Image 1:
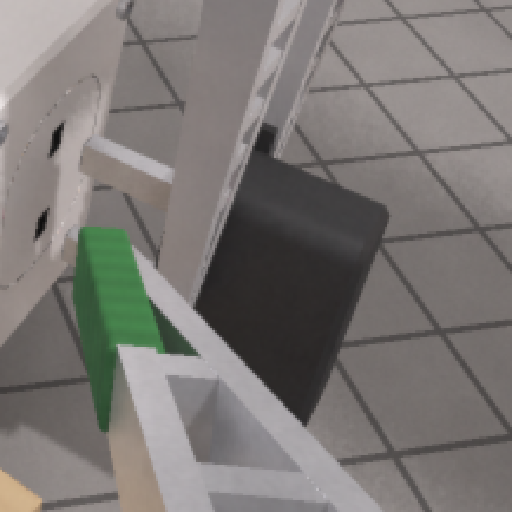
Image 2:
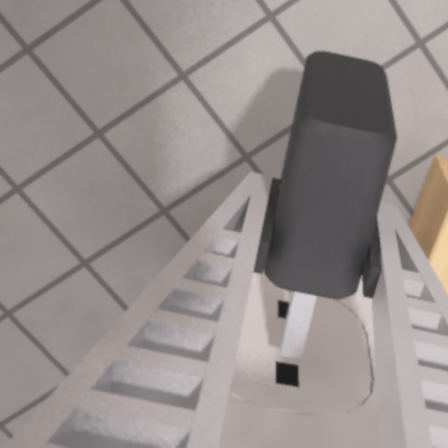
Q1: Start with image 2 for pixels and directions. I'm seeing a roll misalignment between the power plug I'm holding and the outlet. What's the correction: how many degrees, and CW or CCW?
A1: 3° CCW
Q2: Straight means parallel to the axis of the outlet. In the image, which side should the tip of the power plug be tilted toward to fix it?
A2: Left
